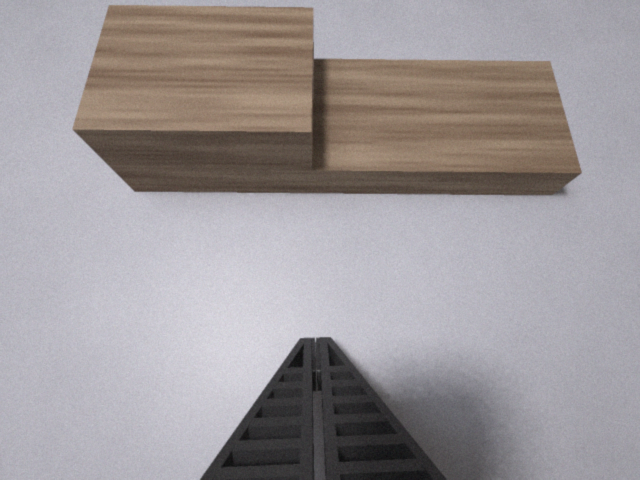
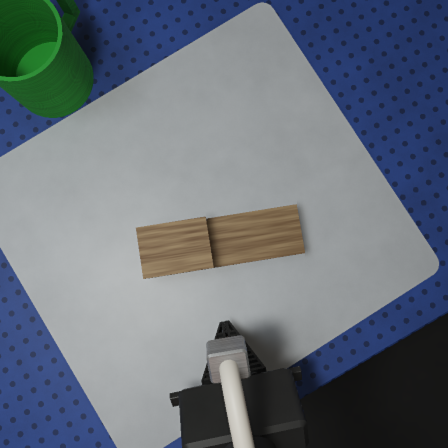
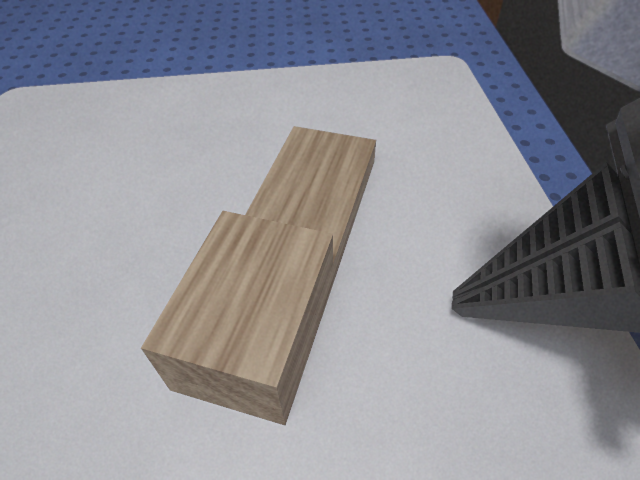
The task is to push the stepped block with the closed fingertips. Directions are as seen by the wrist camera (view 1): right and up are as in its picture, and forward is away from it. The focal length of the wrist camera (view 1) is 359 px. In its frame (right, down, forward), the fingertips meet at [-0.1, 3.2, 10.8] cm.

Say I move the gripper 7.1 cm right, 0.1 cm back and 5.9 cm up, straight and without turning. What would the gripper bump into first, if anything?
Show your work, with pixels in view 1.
Path of the gripper's tip: [315, 346] to [555, 150]
Height above the table: 0.5 cm to 2.8 cm
Nothing is in the way.
Answer: Nothing

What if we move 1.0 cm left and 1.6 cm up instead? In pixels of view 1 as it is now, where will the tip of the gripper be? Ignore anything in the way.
[283, 292]

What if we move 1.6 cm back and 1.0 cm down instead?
[314, 404]

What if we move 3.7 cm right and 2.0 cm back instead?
[463, 371]
